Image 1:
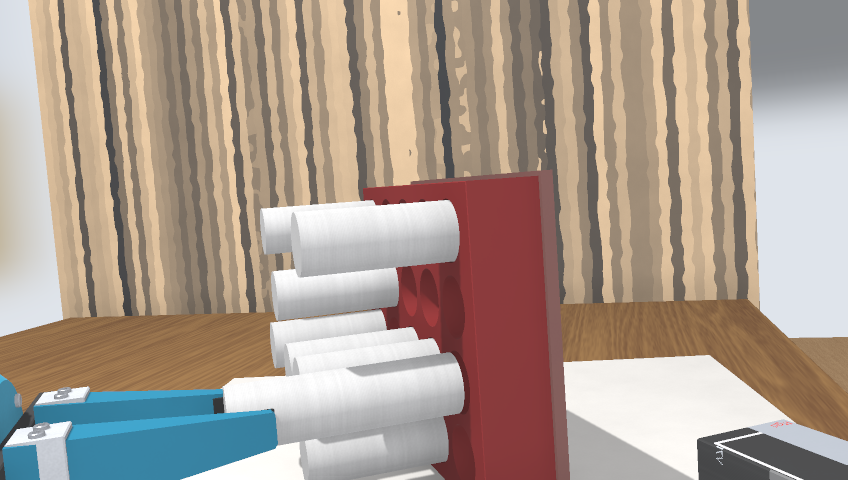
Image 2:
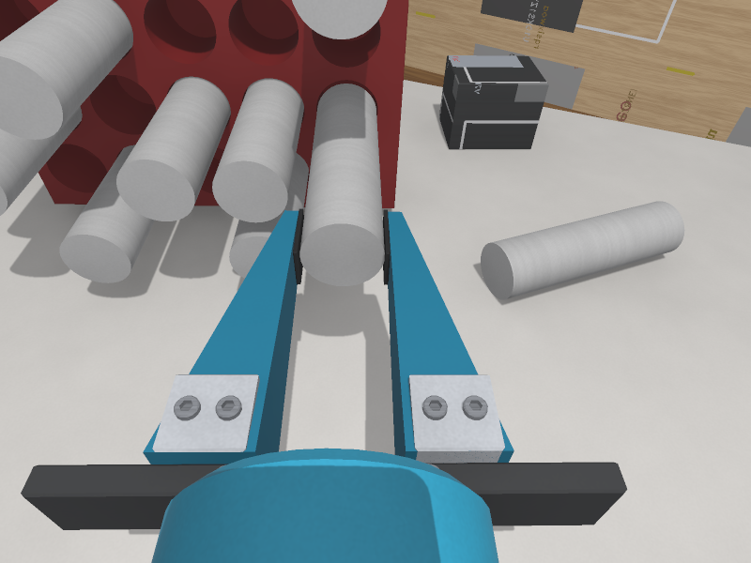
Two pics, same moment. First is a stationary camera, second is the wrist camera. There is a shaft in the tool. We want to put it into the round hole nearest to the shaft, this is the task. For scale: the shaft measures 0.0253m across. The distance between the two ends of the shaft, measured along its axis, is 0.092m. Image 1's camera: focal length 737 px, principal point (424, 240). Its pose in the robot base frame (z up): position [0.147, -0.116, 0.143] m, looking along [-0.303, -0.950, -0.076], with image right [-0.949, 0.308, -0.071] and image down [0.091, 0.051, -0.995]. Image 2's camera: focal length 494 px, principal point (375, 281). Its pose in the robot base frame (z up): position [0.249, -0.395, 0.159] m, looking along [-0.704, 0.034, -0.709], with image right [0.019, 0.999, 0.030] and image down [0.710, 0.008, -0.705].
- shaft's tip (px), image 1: (453, 382)
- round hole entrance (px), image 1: (458, 382)
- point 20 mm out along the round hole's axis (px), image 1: (412, 389)
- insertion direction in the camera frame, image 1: [0.95, -0.09, 0.30]
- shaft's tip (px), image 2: (347, 112)
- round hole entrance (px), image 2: (347, 110)
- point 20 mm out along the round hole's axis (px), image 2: (346, 133)
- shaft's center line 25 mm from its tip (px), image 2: (346, 142)
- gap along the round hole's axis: 2 mm
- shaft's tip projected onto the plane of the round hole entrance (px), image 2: (347, 110)
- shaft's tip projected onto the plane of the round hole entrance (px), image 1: (458, 381)
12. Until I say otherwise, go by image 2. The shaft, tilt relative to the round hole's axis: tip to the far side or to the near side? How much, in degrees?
0.1 deg to the near side
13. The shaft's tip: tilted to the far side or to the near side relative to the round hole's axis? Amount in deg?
0.1 deg to the near side
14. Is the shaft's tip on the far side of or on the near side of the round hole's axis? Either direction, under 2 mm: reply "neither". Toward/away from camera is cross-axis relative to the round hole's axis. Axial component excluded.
neither
